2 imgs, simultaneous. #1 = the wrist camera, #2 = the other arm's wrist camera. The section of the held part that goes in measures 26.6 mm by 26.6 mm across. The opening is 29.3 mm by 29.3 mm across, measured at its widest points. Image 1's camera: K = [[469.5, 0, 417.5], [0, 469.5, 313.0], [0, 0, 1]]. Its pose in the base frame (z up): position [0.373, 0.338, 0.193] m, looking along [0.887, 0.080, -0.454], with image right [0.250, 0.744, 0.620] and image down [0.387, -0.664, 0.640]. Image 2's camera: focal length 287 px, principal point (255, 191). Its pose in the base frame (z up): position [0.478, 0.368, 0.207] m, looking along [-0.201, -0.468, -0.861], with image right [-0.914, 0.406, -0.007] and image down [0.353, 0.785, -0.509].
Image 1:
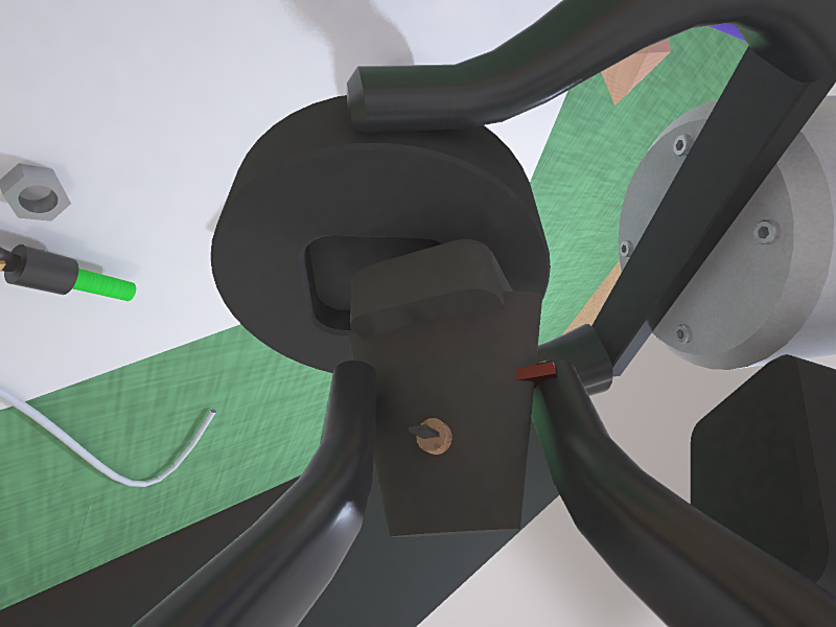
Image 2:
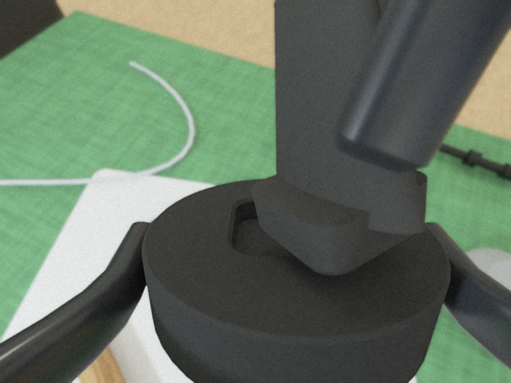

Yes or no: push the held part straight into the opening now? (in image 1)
No. Swing the held part's rear end 11° closer to the camera, pivoting on its tip. Twist it 28° clockwise, as seen from its rear end. Move the held part 1.19 cm left and 0.73 cm farther from the camera. Then slide it straight in.

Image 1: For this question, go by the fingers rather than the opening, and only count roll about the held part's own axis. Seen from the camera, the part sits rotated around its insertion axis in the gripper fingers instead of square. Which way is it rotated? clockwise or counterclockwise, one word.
counterclockwise

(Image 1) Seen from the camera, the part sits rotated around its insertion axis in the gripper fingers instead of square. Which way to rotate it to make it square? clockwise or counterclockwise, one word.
clockwise

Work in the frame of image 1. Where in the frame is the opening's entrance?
(378, 292)

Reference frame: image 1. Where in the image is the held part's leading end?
(437, 287)

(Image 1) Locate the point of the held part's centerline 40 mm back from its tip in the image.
(450, 510)

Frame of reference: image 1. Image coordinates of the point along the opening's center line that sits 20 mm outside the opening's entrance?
(374, 373)

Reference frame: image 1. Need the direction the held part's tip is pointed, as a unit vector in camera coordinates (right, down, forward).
[-0.03, -0.88, 0.47]

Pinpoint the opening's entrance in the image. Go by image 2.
(290, 220)

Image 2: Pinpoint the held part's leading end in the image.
(335, 224)

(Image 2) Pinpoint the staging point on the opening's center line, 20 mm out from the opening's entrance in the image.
(295, 144)

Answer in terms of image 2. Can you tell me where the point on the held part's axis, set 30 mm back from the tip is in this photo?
(321, 75)

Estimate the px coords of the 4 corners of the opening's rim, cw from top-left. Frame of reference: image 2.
(236, 198), (332, 198), (368, 253), (229, 253)

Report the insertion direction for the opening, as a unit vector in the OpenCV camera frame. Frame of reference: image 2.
[-0.01, 0.93, 0.37]

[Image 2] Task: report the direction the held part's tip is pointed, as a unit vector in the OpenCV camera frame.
[0.19, 0.90, 0.39]

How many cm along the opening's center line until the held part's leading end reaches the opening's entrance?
0.53 cm

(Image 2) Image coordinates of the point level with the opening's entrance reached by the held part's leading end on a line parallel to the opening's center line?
(332, 245)

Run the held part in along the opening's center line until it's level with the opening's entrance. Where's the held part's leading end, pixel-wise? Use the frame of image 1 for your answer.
(435, 268)
